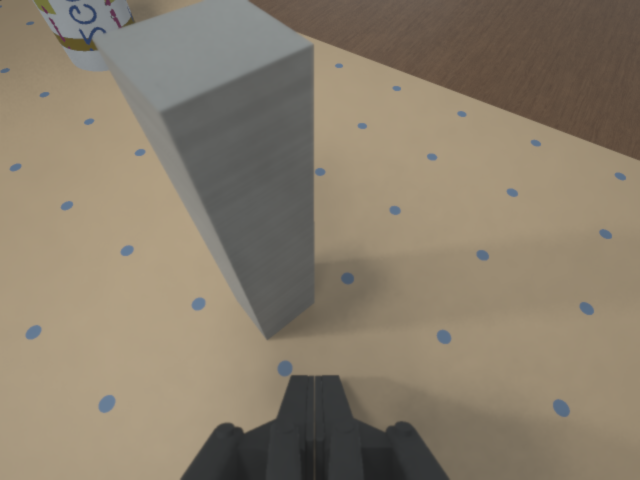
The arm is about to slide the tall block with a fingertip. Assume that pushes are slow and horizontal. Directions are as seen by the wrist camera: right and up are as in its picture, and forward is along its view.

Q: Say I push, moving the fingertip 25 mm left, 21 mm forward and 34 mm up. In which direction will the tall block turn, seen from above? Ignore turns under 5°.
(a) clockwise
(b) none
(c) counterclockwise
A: a
